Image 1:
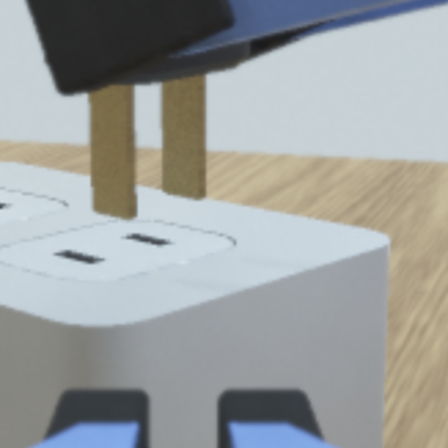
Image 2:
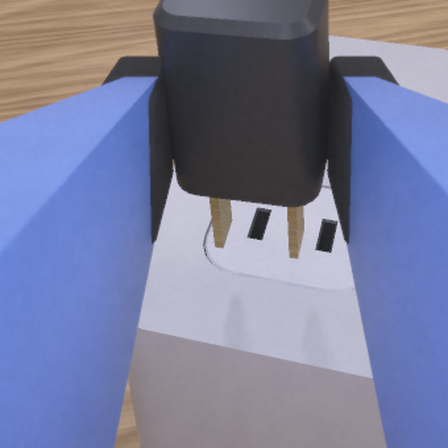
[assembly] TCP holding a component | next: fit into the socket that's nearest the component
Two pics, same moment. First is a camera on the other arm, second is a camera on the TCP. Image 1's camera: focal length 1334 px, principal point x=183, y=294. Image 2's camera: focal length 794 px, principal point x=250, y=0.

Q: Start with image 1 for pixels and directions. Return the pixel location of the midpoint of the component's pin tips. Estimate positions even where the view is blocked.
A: x=150, y=206

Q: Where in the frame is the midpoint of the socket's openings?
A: x=114, y=248

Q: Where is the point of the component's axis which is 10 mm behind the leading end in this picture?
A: x=148, y=127

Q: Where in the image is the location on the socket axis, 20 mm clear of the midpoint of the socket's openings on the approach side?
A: x=110, y=99

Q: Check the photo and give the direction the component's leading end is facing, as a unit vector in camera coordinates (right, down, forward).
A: [0.01, 0.95, 0.31]

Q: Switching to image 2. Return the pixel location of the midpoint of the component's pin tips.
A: x=260, y=239

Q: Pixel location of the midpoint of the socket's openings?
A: x=292, y=229

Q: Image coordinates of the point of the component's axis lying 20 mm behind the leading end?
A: x=253, y=152

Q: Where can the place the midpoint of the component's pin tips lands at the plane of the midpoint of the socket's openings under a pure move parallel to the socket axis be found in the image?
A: x=260, y=271

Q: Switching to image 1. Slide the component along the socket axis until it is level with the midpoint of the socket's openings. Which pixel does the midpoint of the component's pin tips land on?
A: x=151, y=266

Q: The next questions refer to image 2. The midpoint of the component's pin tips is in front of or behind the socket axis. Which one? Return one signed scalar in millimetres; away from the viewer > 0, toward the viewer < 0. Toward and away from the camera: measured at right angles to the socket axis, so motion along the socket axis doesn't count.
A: -10

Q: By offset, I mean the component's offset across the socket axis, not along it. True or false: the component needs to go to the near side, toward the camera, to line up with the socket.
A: False

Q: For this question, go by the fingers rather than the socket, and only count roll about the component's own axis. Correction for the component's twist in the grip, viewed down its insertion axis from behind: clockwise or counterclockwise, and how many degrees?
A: Counterclockwise 13°

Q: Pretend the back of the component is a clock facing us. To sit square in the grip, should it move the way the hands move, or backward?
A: It should move backward, 13°.

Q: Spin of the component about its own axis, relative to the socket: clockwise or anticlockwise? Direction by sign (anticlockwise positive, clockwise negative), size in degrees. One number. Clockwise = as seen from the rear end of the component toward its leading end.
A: 2

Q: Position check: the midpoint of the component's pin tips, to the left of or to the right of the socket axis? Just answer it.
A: left

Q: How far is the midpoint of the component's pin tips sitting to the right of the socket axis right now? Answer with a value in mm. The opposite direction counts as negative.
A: -6

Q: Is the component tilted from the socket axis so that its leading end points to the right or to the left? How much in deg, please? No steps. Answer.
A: 2° right

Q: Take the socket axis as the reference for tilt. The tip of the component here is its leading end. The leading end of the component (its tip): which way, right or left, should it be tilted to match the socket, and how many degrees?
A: Left, 2°

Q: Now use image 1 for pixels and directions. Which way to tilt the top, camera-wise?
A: Away from the camera.

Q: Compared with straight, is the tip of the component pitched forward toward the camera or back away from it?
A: The tip is pitched back away from the camera.

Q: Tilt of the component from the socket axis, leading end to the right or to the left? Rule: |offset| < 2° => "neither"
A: neither
